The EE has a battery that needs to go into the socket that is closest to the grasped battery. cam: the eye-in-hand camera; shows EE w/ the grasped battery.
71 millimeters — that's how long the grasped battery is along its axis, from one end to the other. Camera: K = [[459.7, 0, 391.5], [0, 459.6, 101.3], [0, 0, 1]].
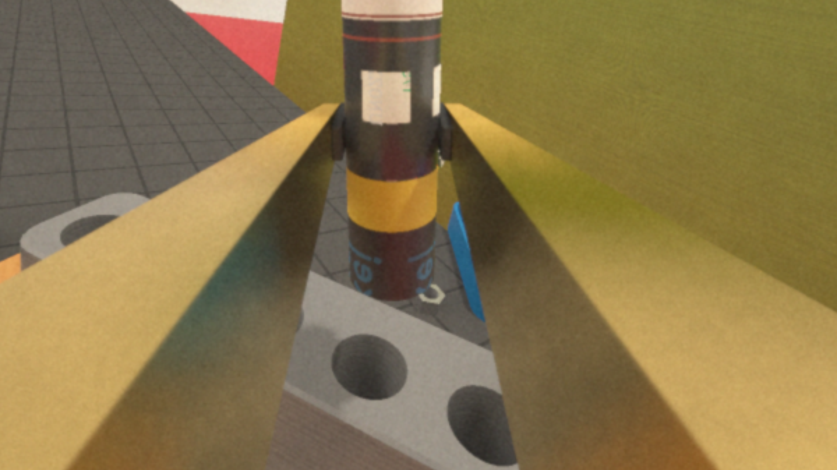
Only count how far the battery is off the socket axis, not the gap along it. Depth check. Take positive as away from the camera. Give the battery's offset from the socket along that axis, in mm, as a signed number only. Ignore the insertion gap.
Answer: -5.9

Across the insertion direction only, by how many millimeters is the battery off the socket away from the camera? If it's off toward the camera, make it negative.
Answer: -5.9 mm

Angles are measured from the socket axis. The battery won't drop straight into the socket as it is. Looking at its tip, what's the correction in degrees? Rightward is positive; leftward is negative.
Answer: -12°

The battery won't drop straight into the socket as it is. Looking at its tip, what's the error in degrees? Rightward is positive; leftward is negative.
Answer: +12°

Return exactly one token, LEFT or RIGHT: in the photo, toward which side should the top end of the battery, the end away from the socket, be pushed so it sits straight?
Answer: RIGHT
